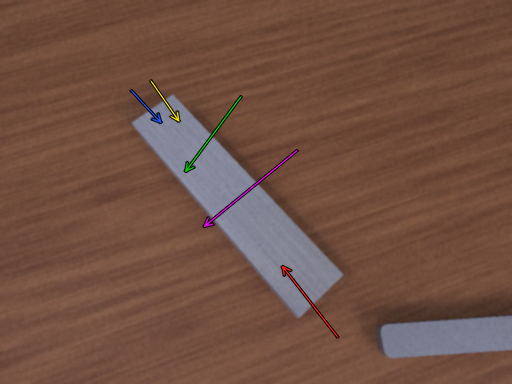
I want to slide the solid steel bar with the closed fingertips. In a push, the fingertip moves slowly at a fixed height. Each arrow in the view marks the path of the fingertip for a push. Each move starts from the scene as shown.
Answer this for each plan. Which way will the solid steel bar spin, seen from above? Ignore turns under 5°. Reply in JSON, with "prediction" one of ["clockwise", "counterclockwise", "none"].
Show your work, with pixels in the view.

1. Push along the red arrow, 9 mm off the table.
Center of mass: [229, 197]
Path: [337, 336] to [282, 266]
The line of the push goes through the center of mass.
That leaves almost no lever to turn it.
Answer: {"prediction": "none"}

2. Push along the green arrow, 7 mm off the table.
Center of mass: [229, 197]
Path: [241, 96] to [185, 171]
Looking along the push, its line passes 30 mm right of the center of mass.
Pushing on the right turns it counterclockwise.
Answer: {"prediction": "counterclockwise"}
